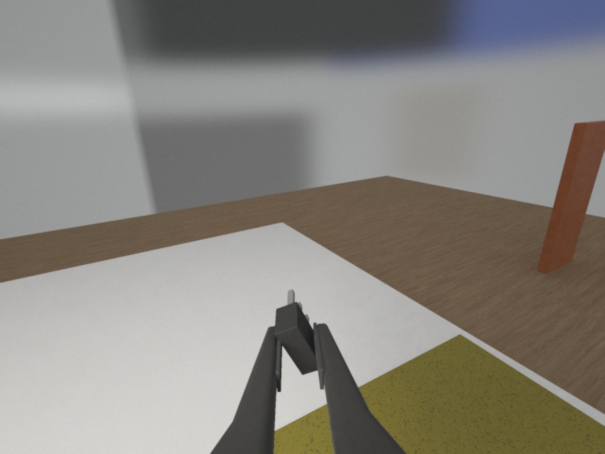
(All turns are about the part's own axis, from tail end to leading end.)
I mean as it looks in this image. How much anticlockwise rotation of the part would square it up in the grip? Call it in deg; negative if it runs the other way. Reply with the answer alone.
-21.9

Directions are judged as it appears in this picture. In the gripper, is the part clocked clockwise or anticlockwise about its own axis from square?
anticlockwise
